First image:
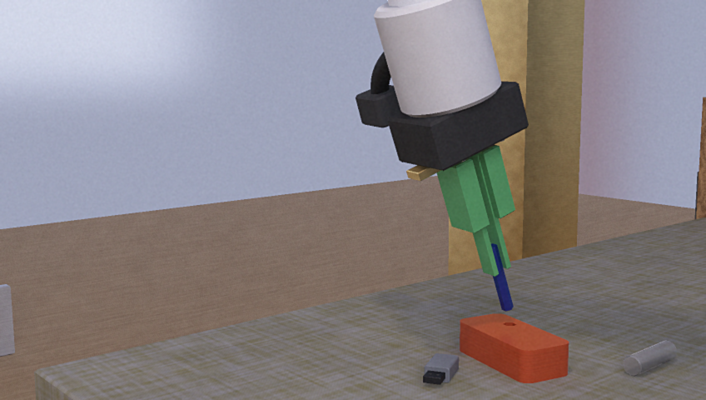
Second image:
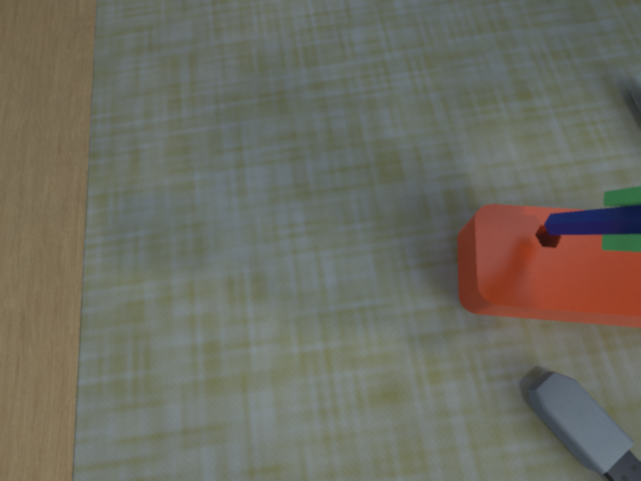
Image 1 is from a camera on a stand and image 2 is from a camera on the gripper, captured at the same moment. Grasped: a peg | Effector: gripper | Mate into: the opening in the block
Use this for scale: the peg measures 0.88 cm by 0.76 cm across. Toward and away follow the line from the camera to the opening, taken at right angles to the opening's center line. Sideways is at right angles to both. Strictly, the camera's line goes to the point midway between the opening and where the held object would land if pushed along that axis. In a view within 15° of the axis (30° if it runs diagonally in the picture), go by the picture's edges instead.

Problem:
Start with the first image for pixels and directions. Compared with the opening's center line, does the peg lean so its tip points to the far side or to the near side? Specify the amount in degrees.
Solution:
far side, 14°
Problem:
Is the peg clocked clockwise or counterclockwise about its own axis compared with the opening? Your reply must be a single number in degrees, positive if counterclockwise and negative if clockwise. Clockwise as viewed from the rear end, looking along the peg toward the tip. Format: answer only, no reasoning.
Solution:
3
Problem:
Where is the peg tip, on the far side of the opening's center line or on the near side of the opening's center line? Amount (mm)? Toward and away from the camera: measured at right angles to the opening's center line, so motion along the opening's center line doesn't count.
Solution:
far side, 2 mm
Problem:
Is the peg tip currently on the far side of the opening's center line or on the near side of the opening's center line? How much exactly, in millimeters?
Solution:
far side, 2 mm
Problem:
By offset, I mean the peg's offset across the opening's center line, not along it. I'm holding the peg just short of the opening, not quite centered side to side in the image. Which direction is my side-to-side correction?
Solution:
Rightward.
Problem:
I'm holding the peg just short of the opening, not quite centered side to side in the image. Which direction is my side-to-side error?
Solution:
Leftward.
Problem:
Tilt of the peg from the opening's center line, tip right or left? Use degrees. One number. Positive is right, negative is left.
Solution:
14
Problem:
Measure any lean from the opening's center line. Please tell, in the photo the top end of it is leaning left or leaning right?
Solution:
left
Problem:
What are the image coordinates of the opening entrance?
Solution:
[509, 324]
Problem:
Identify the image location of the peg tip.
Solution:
[507, 308]
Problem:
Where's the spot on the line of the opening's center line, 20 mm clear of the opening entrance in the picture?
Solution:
[510, 297]
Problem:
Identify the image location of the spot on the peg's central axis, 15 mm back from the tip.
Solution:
[502, 290]
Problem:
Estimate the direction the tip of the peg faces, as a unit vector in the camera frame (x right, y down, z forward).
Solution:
[0.29, 0.90, 0.33]
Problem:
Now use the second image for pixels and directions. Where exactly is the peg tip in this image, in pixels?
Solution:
[555, 224]
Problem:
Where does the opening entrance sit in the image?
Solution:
[548, 236]
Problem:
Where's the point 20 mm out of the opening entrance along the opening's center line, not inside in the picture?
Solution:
[580, 215]
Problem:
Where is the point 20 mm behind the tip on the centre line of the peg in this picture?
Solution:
[595, 222]
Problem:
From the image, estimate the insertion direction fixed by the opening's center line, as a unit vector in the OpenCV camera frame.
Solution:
[0.04, 0.31, 0.95]
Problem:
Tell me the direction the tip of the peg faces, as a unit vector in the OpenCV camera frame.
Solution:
[0.03, -0.03, 1.00]
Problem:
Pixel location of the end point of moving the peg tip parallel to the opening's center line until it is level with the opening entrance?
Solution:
[539, 235]
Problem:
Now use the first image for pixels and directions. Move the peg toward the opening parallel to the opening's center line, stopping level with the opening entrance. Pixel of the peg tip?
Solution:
[507, 323]
